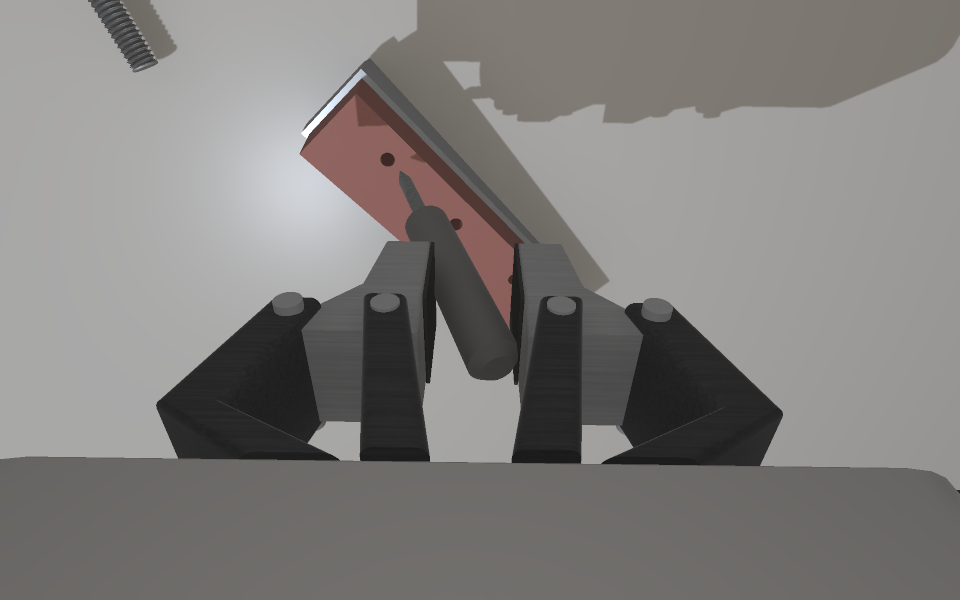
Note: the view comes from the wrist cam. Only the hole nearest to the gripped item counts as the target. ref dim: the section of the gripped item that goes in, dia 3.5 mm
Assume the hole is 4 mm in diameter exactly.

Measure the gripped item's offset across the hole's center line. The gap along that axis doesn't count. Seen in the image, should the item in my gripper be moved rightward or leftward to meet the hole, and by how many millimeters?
Leftward, 3.7 mm

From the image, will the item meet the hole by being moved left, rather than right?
Yes

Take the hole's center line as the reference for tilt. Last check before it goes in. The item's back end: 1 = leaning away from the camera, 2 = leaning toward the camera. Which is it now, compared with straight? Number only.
1

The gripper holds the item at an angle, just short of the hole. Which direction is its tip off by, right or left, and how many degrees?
Left, 16 degrees

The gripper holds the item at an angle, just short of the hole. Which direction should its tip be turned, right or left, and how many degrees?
Right, 16 degrees

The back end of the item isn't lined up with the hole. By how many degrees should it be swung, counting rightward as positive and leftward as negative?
-16°
